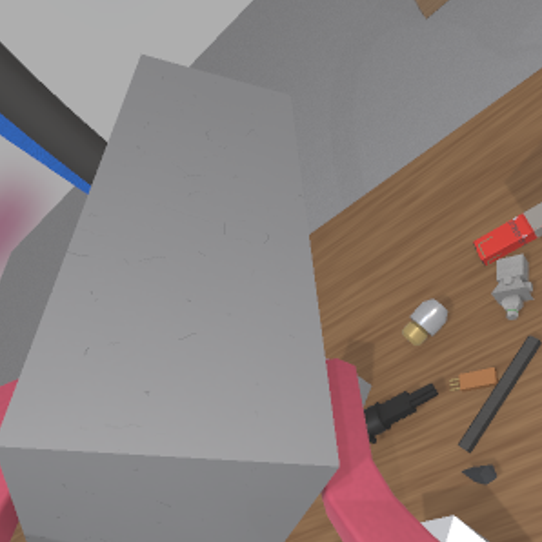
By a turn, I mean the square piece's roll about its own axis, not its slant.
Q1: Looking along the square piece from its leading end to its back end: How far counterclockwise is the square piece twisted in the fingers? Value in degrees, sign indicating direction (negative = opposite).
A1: 17
